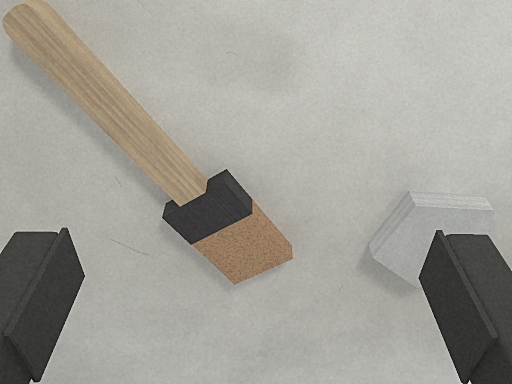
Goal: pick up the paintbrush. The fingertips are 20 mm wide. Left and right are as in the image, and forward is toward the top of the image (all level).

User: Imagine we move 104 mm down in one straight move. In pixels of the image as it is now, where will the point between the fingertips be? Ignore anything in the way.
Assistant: (253, 99)

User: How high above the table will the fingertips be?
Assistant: 1 mm

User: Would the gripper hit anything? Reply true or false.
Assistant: true
